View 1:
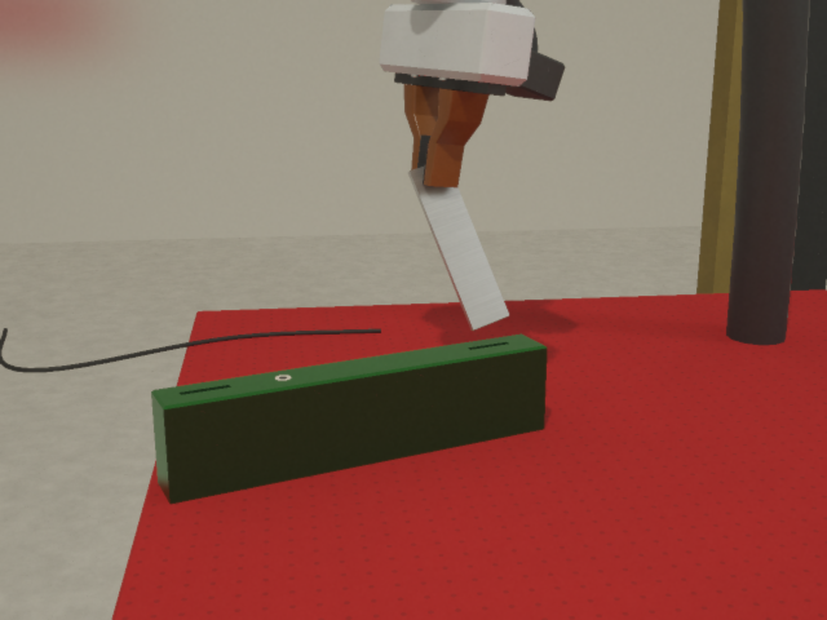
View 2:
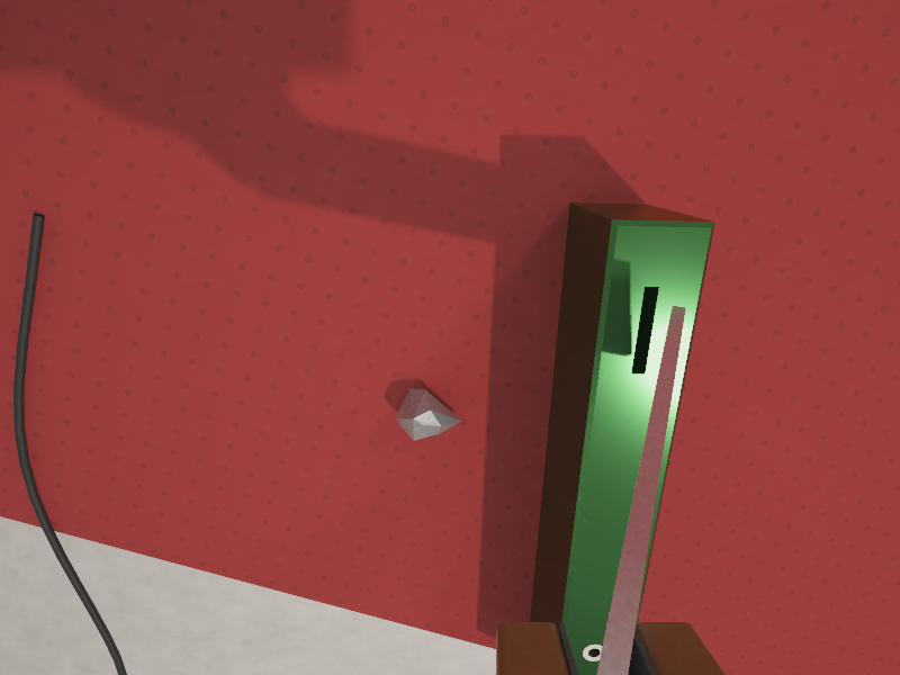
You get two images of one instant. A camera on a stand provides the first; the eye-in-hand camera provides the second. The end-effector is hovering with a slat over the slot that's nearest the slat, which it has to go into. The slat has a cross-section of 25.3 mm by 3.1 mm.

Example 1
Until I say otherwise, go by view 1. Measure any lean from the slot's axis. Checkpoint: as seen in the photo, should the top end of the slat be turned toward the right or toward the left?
right
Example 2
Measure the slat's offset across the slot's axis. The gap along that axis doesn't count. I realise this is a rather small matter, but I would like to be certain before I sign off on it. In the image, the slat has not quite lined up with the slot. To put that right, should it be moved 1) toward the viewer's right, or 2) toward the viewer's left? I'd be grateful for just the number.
2
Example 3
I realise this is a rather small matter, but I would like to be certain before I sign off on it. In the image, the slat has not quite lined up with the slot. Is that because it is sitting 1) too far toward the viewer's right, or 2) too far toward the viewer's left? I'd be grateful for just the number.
1
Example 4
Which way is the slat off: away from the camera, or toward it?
toward
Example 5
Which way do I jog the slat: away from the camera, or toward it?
away
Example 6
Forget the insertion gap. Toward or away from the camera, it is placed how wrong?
Too much toward the camera
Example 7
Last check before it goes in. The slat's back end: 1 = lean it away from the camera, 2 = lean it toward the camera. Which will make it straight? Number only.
2
